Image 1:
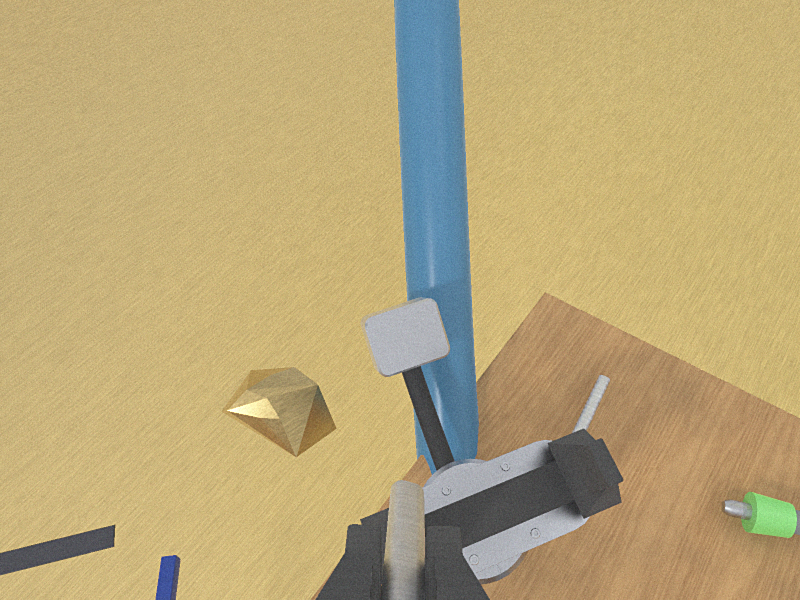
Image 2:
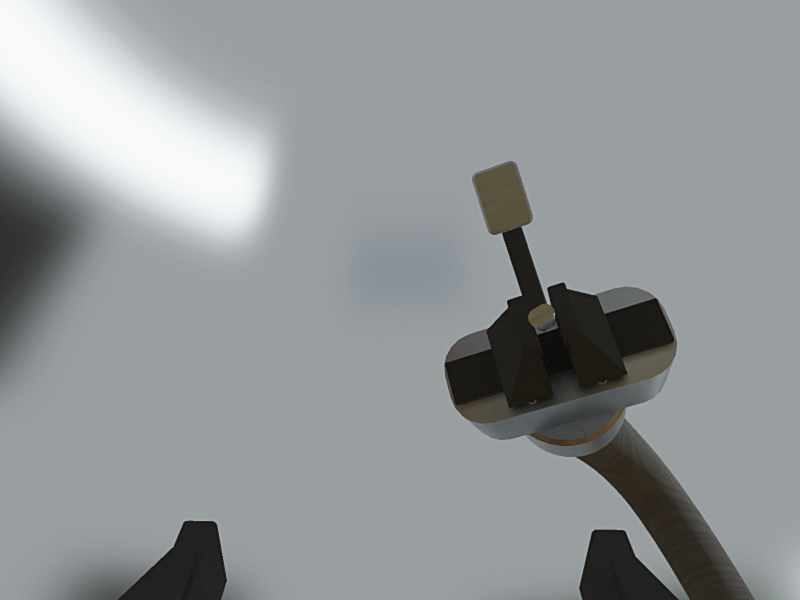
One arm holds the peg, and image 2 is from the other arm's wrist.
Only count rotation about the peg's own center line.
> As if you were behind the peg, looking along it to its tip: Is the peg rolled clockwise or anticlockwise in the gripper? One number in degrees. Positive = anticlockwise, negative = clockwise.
-15
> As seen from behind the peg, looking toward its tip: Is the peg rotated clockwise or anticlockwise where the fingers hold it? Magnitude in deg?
Clockwise, 15°
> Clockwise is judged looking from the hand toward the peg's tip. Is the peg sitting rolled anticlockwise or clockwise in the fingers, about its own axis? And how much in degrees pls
Clockwise, 15°
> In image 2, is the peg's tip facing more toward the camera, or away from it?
Toward
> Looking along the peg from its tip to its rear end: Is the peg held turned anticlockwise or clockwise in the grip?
Anticlockwise
